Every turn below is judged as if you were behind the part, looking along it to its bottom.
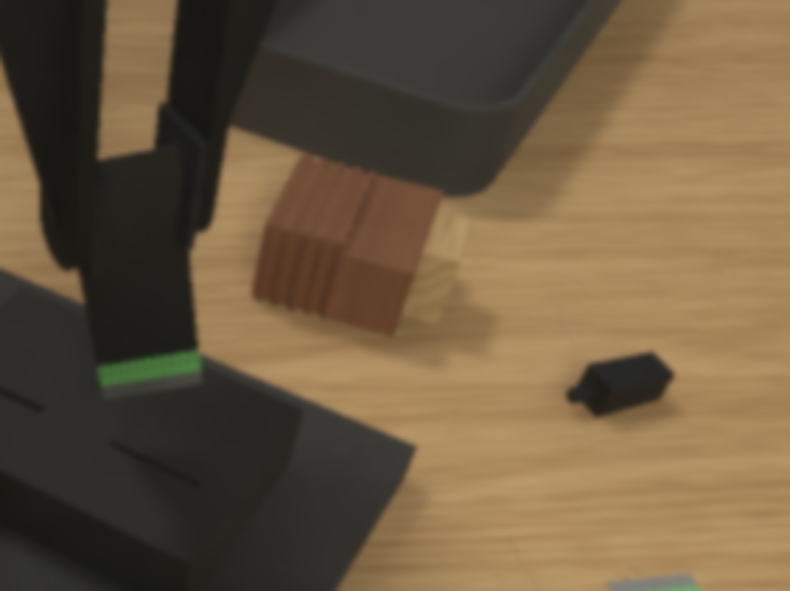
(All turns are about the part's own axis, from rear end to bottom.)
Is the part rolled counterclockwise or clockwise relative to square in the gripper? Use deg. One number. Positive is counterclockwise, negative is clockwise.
-24
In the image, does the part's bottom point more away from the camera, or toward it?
Away
